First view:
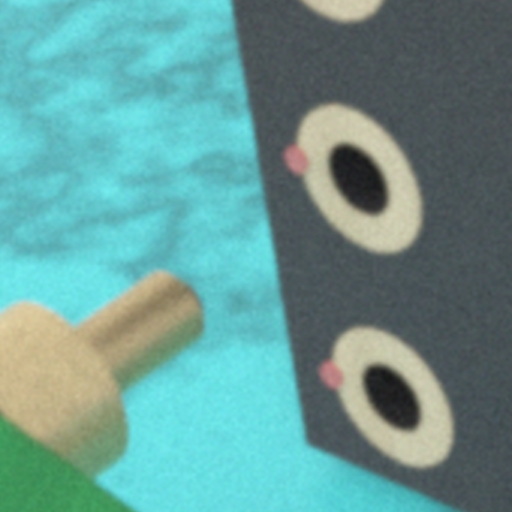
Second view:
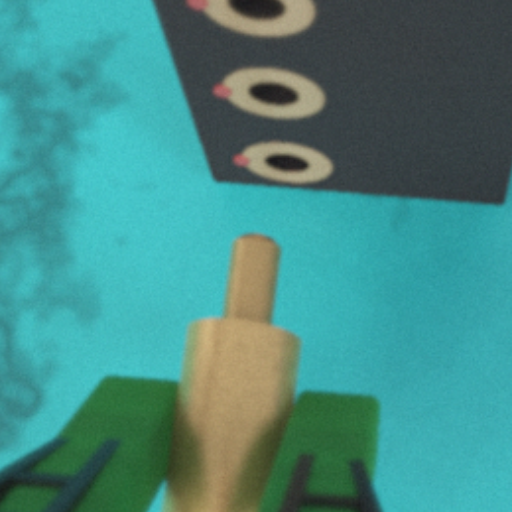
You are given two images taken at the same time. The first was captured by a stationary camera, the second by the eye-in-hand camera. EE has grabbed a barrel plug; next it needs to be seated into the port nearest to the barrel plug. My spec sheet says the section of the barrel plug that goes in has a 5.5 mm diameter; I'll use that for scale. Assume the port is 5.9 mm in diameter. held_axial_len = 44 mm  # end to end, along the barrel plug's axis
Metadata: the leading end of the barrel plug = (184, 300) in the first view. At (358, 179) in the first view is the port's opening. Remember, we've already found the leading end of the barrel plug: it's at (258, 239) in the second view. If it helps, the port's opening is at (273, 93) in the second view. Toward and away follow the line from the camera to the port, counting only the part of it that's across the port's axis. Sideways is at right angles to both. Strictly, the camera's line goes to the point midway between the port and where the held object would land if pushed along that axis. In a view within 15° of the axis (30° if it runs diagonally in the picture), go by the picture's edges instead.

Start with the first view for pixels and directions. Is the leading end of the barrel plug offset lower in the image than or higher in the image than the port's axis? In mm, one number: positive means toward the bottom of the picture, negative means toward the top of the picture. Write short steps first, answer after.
Leading end at (184, 300), port at (358, 179)
Gap along the axis ≈ 17.6 mm
Pushed straight in, it lands at (359, 180)
Its miss has a component of 1.5 px toward the bottom of the picture
Scale that way ≈ 14.31 px/mm
Offset = 1.5 / 14.31 = 0.1 mm
Final answer: +0.1
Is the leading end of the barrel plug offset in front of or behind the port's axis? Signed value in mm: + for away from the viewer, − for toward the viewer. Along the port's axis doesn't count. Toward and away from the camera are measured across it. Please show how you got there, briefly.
The first view: leading end at (184, 300), port at (358, 179)
The second view: leading end at (258, 239), port at (273, 93)
Let g be the gap along the axis, d the offset away from the first view's camera, and s the offset downward in the first view
s ≈ 0.1 mm
In the first view it looks 14.2 mm out along the axis: 0.8 g + 0.59 d = 14.2
In the second view it looks 0.0 mm across the axis (right is positive): -0.68 d + 0.73 s = 0.0
Solving: g = 17.7 mm, d = 0.1 mm
Final answer: +0.1
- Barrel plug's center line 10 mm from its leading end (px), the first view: (74, 377)
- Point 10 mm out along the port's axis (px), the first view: (261, 246)
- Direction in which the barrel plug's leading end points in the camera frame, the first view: [0.69, -0.44, 0.58]
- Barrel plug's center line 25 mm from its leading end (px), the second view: (228, 461)
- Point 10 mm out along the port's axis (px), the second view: (264, 175)
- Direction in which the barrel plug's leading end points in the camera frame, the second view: [0.09, -0.97, 0.20]
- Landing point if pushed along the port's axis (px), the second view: (273, 94)
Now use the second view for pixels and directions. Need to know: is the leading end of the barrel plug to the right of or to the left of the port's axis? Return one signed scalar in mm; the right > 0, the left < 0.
0.0
